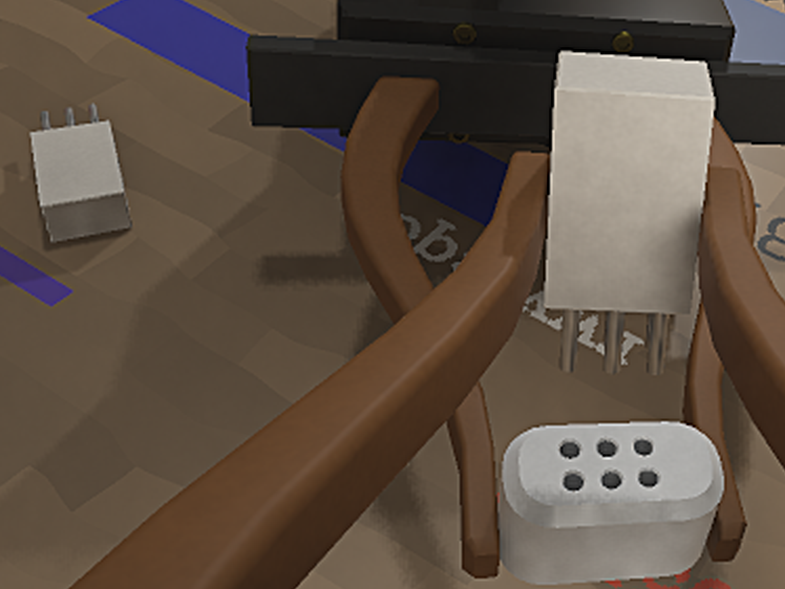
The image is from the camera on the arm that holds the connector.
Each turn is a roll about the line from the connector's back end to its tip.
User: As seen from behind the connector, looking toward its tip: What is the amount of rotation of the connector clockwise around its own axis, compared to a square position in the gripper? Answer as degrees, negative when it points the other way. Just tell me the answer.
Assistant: -3
